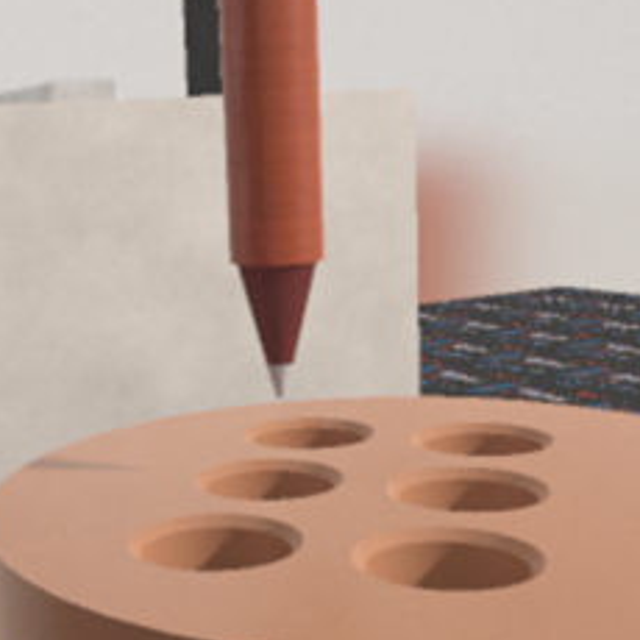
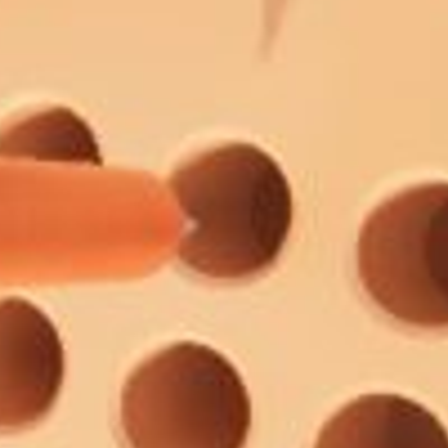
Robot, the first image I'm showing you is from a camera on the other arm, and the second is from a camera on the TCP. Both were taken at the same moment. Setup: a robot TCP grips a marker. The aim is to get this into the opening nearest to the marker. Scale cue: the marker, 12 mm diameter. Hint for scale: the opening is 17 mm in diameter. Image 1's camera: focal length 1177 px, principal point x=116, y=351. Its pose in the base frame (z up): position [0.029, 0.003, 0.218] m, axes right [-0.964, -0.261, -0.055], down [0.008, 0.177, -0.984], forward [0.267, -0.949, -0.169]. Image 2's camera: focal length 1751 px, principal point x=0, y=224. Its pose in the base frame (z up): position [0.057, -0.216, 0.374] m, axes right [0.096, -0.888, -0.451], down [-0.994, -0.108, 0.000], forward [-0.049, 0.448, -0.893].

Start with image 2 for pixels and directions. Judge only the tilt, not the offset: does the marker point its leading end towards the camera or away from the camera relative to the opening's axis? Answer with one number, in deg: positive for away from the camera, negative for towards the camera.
-0.2

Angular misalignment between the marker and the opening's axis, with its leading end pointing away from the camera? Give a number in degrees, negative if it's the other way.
-0.2
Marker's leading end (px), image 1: x=281, y=396
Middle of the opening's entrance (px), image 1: x=268, y=478
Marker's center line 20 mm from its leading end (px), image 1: x=275, y=242
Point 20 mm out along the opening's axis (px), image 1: x=263, y=328
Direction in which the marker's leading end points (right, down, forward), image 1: [0.06, 0.98, 0.17]
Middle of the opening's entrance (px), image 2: x=221, y=208
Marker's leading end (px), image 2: x=189, y=224
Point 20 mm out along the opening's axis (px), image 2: x=159, y=206
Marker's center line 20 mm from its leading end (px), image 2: x=120, y=224
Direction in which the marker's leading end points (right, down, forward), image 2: [0.45, 0.00, 0.89]
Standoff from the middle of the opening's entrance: 11 mm
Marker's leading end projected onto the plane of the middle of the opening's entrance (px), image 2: x=221, y=224
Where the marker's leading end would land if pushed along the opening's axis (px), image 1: x=283, y=478

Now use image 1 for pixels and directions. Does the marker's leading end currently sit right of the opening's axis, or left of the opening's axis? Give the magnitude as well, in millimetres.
2 mm right
